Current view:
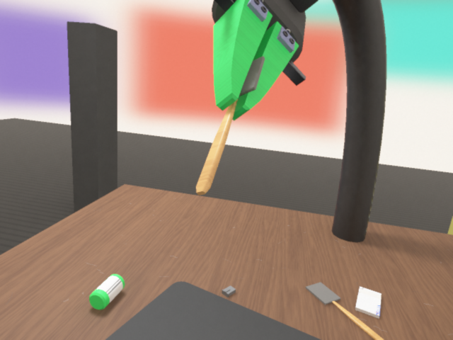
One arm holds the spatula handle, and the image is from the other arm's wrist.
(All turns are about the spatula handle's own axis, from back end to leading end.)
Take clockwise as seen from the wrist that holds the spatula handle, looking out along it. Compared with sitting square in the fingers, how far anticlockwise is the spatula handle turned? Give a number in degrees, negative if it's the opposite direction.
+14
